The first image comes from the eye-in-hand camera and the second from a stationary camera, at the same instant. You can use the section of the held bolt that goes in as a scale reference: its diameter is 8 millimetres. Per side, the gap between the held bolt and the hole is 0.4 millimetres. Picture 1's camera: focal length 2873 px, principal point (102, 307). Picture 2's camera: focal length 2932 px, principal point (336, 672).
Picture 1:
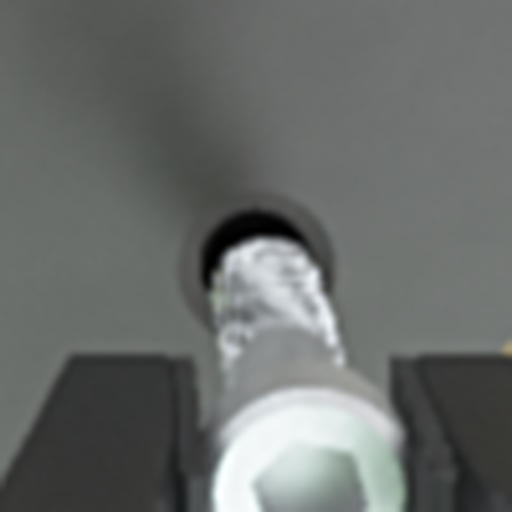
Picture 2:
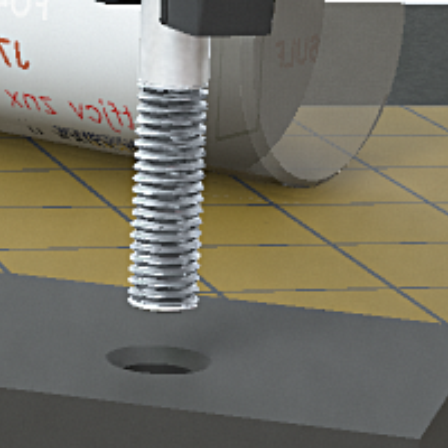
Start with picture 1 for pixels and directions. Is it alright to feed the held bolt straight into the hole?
Yes. It's lined up and straight, so push it straight in.
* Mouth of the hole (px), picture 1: (256, 269)
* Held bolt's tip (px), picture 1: (266, 289)
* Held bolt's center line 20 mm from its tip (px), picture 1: (281, 361)
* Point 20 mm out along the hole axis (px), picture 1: (271, 336)
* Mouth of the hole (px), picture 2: (158, 359)
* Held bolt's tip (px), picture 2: (163, 304)
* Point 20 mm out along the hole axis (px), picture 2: (167, 184)
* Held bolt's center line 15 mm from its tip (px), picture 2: (169, 171)
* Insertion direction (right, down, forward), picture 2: [-0.07, 0.93, 0.36]
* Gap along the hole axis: 6.5 mm
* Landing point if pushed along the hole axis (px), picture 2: (160, 360)
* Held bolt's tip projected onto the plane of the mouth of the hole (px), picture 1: (261, 269)
